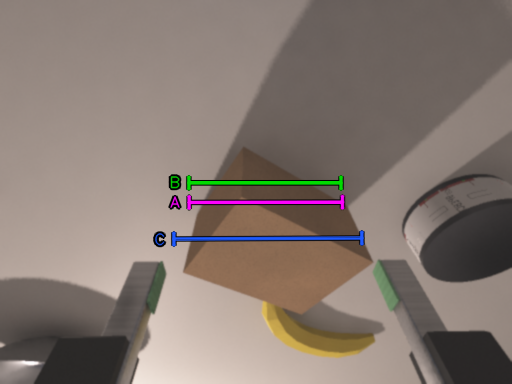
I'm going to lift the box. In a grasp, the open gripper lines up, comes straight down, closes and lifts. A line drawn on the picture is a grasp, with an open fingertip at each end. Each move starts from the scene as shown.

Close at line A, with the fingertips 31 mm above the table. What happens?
It slips out as the fingers close.

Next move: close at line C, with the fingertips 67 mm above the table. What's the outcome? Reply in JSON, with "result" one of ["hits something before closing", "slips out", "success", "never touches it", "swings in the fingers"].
{"result": "never touches it"}
